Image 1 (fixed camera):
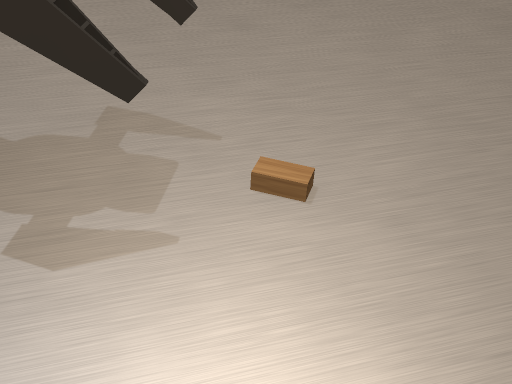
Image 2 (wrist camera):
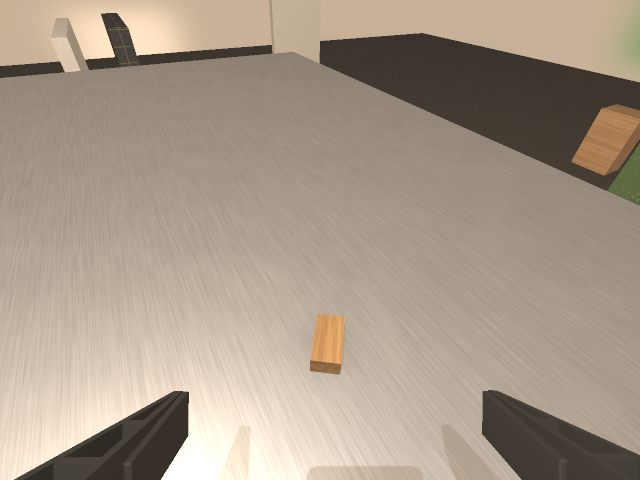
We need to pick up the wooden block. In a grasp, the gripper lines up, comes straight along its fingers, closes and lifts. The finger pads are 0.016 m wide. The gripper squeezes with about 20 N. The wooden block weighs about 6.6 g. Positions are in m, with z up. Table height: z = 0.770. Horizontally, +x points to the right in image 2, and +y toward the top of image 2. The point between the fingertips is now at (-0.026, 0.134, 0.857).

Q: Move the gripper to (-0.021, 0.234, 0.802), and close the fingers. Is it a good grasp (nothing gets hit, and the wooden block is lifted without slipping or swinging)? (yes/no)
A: no
